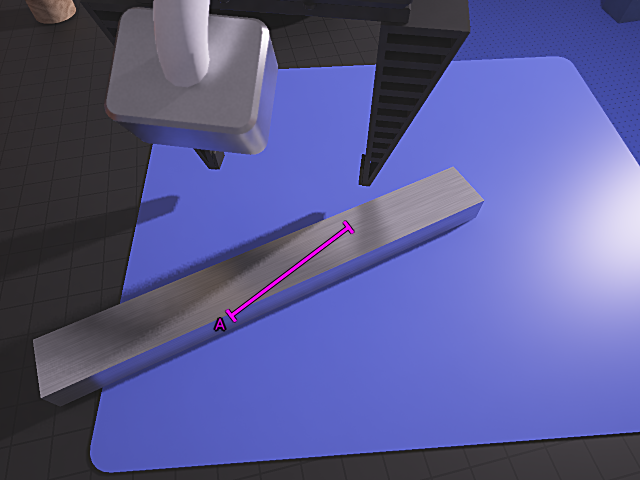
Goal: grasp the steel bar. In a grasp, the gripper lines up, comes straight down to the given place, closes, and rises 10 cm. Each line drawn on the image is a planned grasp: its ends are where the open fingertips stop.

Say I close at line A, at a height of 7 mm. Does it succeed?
No.
